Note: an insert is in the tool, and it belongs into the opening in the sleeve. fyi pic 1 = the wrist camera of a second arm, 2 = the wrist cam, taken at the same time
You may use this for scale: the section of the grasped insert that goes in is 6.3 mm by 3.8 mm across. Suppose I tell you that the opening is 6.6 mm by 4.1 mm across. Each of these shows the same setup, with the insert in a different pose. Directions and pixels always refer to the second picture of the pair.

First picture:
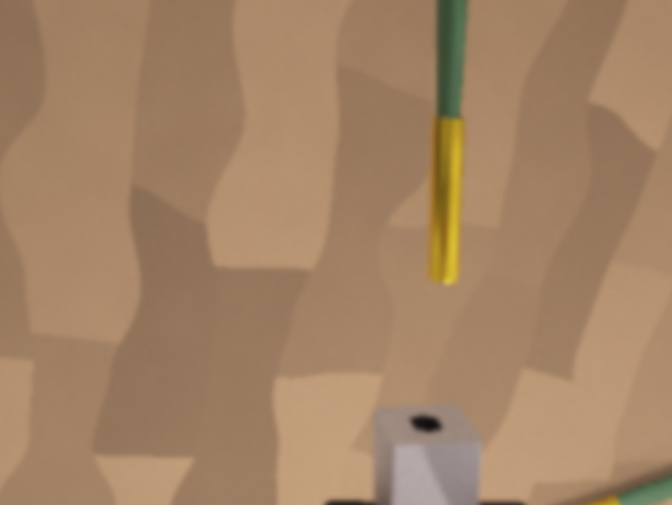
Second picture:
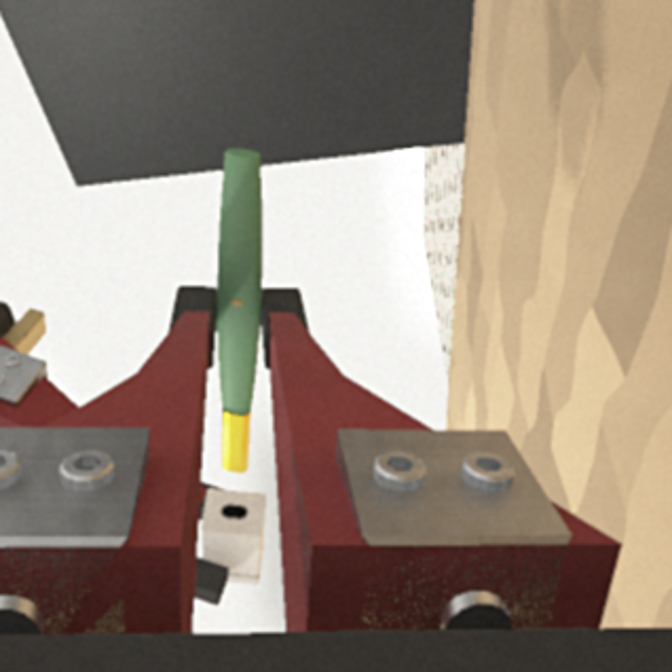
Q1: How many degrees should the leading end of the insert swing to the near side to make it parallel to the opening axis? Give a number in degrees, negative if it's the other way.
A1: 0
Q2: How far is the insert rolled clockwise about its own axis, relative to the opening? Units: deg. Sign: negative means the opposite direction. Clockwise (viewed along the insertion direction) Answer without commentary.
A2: 6
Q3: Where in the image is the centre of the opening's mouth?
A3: (234, 511)
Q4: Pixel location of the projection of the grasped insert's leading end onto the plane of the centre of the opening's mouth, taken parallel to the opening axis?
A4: (233, 517)
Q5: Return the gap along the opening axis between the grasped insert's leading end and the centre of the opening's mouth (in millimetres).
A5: 19.8

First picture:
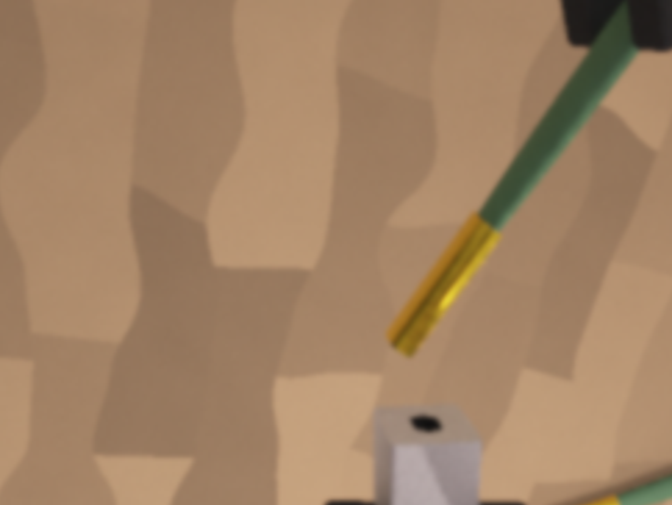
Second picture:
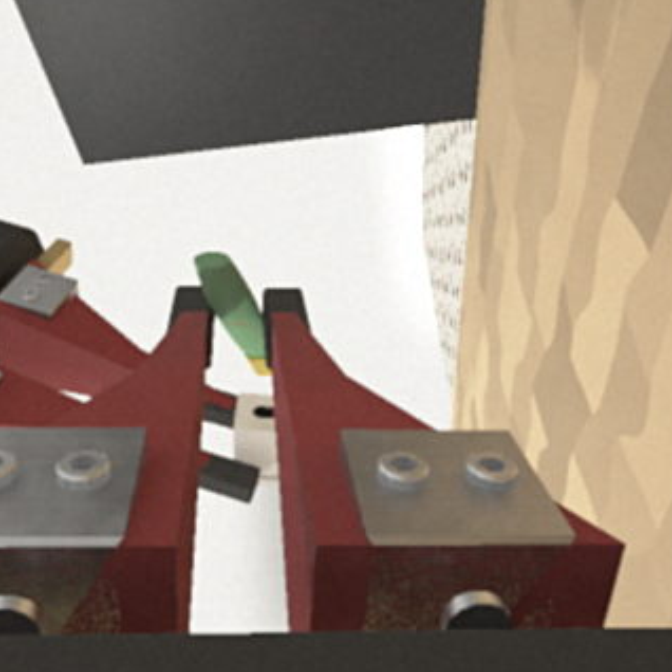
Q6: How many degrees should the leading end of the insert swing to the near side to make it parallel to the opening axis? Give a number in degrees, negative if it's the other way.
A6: 34
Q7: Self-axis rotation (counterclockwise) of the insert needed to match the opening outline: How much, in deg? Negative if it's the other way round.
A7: -3
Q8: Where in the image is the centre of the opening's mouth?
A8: (265, 412)
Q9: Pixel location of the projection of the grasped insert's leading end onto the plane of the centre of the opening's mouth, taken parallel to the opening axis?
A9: (264, 399)
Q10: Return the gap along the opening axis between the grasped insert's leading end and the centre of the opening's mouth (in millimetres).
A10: 11.3

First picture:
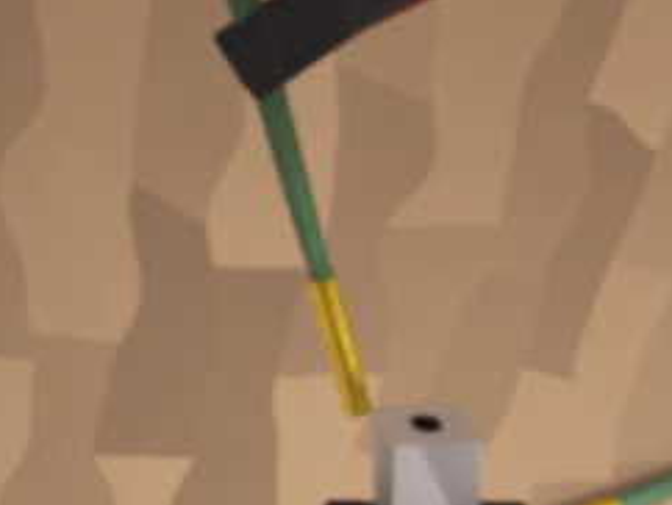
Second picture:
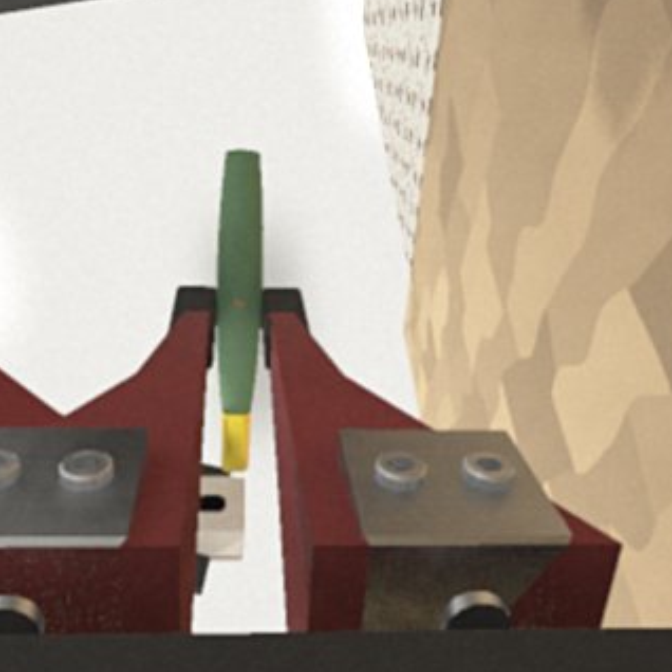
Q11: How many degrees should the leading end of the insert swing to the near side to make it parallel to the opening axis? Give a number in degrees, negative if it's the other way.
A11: -15
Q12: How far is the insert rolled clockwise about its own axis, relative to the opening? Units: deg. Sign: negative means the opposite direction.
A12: 0
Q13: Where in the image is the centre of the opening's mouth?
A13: (211, 503)
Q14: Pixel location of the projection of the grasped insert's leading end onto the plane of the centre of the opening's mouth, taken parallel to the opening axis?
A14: (234, 467)
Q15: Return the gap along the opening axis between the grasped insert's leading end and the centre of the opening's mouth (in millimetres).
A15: 0.6

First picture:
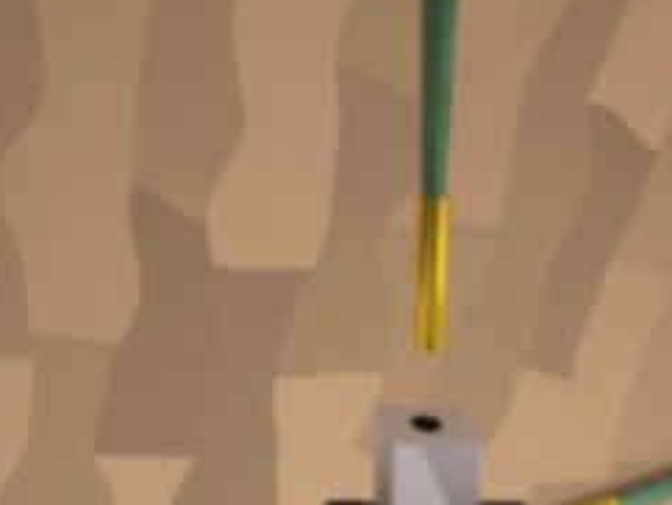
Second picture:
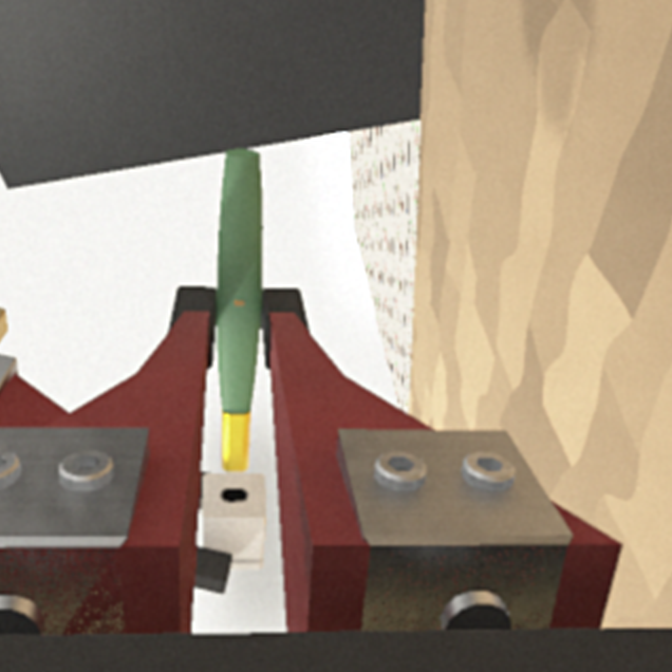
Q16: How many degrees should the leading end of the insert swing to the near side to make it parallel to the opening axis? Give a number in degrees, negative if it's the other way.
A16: 0
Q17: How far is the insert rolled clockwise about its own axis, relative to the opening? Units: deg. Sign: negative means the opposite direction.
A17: 0
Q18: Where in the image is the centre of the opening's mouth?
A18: (234, 495)
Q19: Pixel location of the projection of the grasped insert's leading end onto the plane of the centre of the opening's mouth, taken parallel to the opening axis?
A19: (234, 495)
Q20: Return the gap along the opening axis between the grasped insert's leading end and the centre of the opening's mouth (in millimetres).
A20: 10.9

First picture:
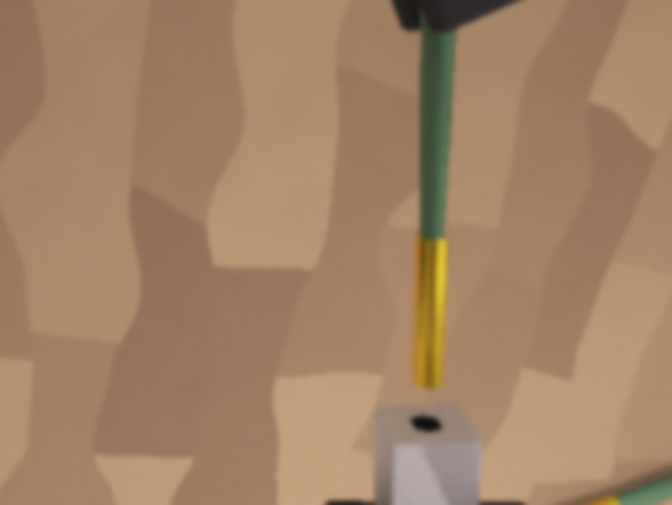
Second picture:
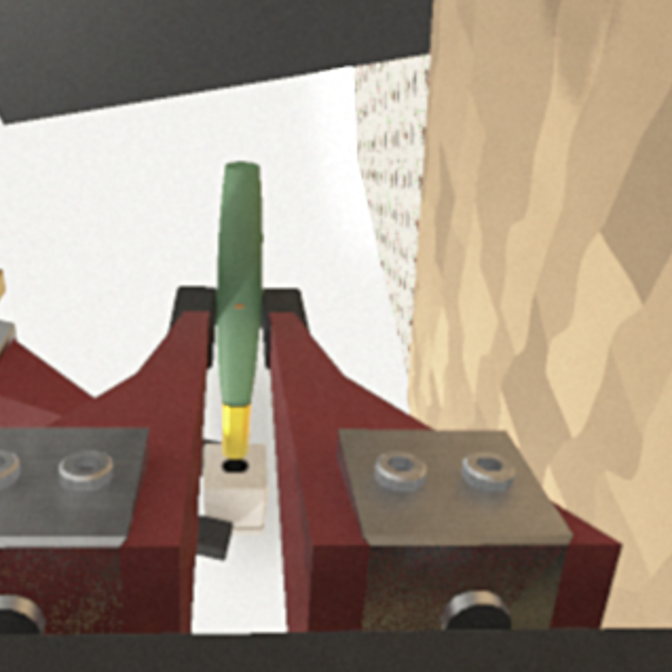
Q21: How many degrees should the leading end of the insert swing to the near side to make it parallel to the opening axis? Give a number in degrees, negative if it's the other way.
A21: 0
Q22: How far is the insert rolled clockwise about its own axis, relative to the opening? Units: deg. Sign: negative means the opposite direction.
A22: 0
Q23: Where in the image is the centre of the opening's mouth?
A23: (235, 466)
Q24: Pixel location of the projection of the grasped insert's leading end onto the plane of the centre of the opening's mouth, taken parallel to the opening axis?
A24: (234, 465)
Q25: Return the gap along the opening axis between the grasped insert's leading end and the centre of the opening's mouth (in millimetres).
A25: 5.9
